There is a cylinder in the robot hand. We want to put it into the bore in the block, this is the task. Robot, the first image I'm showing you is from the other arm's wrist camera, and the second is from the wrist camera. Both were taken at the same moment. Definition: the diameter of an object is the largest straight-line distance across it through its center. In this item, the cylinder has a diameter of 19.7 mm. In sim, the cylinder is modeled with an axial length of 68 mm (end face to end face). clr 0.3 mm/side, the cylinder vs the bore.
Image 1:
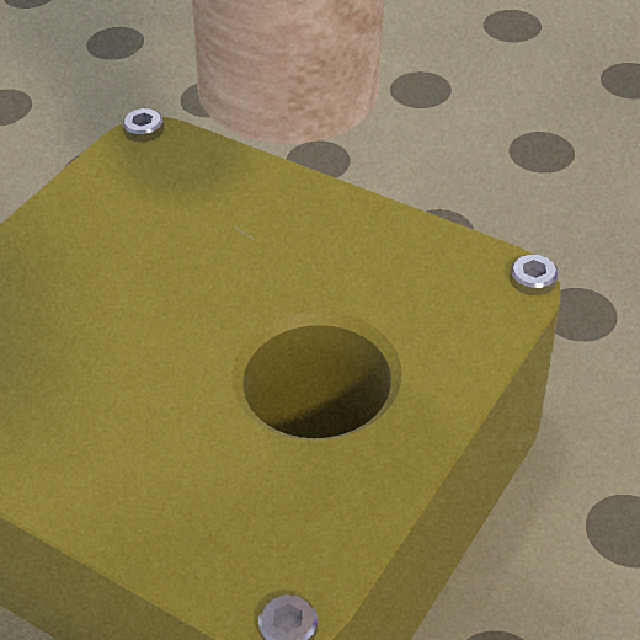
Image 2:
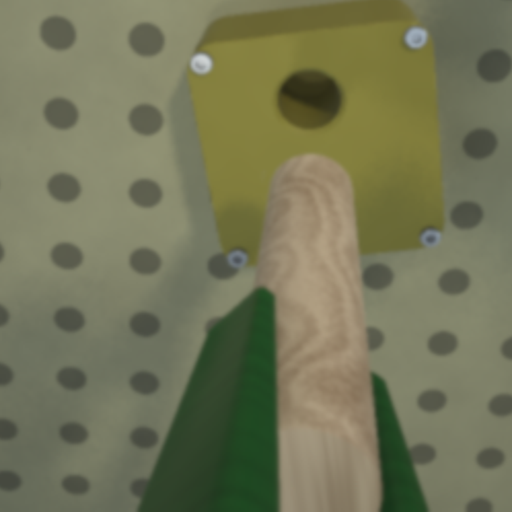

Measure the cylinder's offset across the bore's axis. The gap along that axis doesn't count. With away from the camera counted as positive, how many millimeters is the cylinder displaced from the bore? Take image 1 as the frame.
2.0 mm
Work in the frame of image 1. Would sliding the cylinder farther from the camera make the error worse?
Yes
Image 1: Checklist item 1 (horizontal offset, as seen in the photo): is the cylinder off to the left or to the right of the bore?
Left
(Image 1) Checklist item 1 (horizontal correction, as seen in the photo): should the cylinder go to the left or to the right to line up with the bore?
Right
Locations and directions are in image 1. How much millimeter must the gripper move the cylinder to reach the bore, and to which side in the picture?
1.5 mm to the right
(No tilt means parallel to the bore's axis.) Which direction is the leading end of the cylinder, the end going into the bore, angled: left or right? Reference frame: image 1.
left
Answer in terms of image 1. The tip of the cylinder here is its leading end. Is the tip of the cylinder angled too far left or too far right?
Too far left
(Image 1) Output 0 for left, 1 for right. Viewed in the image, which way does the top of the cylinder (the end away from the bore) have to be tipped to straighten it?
0
